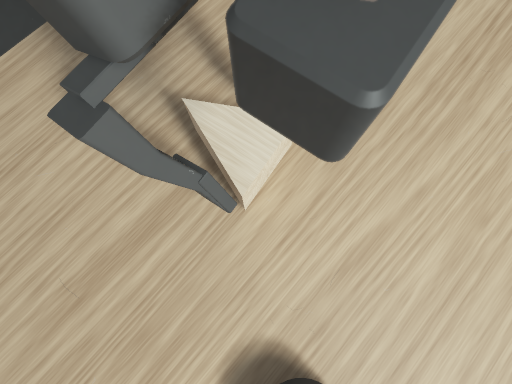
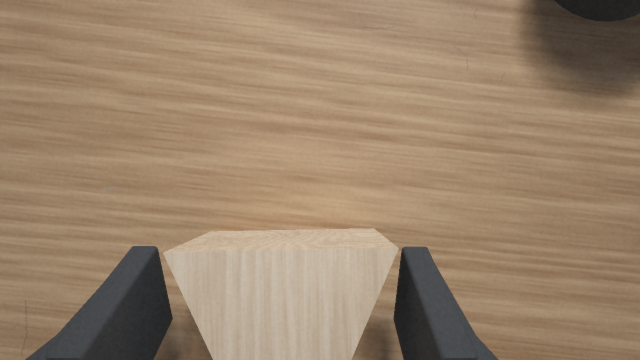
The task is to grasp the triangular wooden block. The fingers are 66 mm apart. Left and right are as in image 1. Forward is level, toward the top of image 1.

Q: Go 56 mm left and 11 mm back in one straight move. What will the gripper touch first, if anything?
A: The triangular wooden block
